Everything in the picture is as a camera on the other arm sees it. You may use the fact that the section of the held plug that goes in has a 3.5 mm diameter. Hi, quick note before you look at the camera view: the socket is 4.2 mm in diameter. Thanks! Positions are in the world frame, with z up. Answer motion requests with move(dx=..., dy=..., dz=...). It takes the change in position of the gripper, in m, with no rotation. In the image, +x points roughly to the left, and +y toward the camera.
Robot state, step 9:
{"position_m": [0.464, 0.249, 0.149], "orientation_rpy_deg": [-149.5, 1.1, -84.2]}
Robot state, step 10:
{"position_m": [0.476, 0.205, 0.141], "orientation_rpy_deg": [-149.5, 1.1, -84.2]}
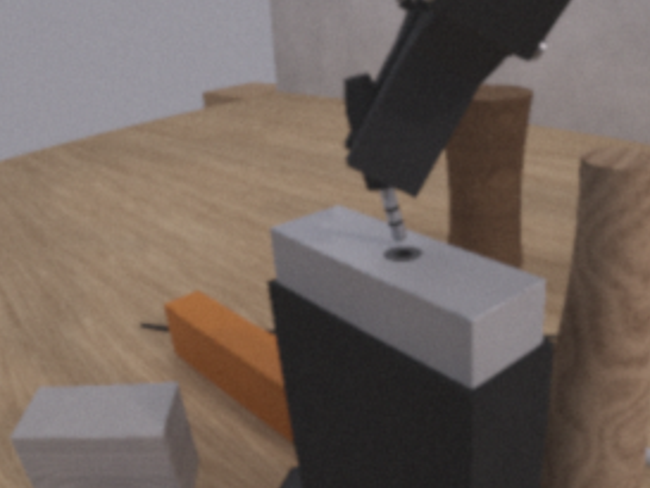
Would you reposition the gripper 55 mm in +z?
move(dx=0.000, dy=0.000, dz=0.055)
